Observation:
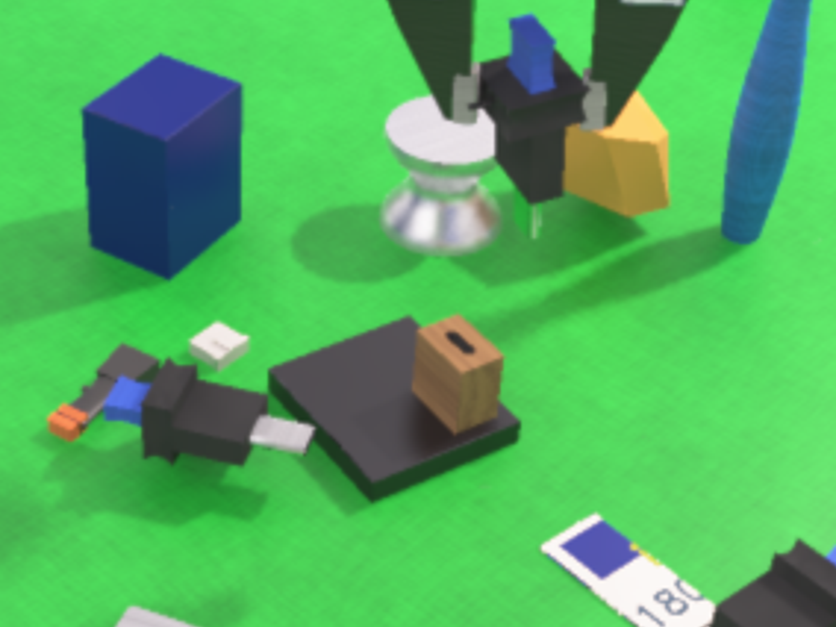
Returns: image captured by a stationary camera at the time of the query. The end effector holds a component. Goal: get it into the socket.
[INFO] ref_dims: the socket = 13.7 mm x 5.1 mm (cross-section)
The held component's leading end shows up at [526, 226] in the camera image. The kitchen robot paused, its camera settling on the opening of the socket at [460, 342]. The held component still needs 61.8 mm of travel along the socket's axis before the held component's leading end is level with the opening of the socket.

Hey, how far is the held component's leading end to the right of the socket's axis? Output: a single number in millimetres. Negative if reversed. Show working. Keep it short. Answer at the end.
Bottom at [526, 226], socket at [460, 342]
Gap along the axis ≈ 61.8 mm
Pushed straight in, it lands at [506, 383]
Its miss has a component of 50.5 px right
Scale that way ≈ 3.09 px/mm
Offset = 50.5 / 3.09 = 16.3 mm
Final answer: +16.3

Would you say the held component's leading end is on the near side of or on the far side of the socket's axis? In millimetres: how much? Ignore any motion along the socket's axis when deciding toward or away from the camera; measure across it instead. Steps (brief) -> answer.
Bottom at [526, 226], socket at [460, 342]
Gap along the axis ≈ 61.8 mm
Pushed straight in, it lands at [506, 383]
Its miss has a component of 35.2 px to the near side
Scale that way ≈ 1.95 px/mm
Offset = 35.2 / 1.95 = 18.1 mm
Final answer: 18.1 mm to the near side

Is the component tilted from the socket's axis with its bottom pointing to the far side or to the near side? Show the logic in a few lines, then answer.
Bottom at [526, 226]
50 mm back along its center line: [530, 86]
If it were straight, that would be at [545, 81]
The difference has a component of 5.2 px to the near side
At about 1.84 px/mm, that's 5.2 / 1.84 = 2.8 mm
Its top leans asin(2.8 / 50) = 3° that way, so its bottom points to the far side
Final answer: Far side
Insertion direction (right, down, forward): [-0.01, 0.76, 0.65]
